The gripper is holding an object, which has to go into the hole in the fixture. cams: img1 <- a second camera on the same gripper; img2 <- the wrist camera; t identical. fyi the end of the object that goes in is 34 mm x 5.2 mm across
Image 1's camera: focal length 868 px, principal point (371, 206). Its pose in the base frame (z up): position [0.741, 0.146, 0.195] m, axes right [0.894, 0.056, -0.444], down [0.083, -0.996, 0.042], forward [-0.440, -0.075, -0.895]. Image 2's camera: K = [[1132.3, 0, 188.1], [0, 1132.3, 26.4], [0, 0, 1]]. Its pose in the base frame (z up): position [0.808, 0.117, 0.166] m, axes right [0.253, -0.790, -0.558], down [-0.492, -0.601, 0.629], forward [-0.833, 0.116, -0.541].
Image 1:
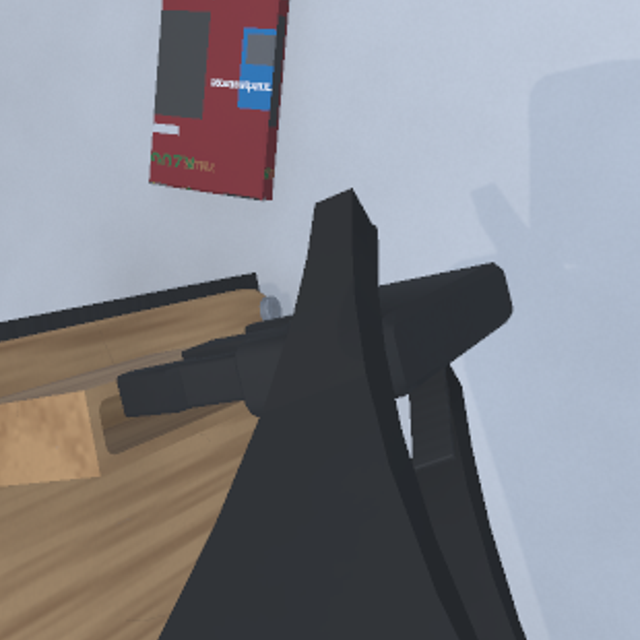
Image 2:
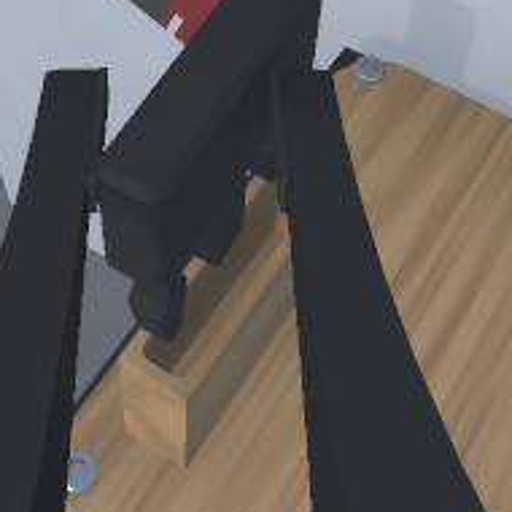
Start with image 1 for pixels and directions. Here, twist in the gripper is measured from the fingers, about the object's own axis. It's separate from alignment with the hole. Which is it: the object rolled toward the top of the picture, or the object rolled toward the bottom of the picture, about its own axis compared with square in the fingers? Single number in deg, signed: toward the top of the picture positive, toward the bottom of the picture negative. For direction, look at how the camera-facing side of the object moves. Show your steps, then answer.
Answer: Across its leading end, its midline runs from (194, 346) to (203, 383)
Square in the fingers, that would run from (188, 351) to (208, 378)
So it's rolled about 31° toward the top of the picture
So: 31

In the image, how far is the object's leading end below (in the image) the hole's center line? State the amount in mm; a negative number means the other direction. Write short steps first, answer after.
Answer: Leading end at (198, 364), hole at (196, 394)
Gap along the axis ≈ 1.2 mm
Pushed straight in, it lands at (191, 365)
Its miss has a component of 28.6 px toward the top of the picture
Scale that way ≈ 7.43 px/mm
Offset = 28.6 / 7.43 = 3.8 mm
So: -3.8

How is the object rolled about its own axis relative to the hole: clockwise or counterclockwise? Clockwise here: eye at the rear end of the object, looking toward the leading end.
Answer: Counterclockwise
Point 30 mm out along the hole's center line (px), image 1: (390, 365)
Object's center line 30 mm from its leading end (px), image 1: (392, 330)
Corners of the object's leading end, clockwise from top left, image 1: (115, 376), (256, 321), (264, 355), (125, 419)
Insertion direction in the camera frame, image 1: [-0.87, 0.21, 0.44]
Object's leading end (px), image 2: (213, 241)
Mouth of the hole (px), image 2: (236, 261)
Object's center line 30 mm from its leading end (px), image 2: (217, 106)
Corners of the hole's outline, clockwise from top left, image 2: (283, 155), (325, 178), (182, 382), (137, 353)
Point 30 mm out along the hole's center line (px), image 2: (248, 129)
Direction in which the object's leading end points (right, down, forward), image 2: [0.00, 0.65, 0.76]
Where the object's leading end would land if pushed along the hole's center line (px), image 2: (212, 245)
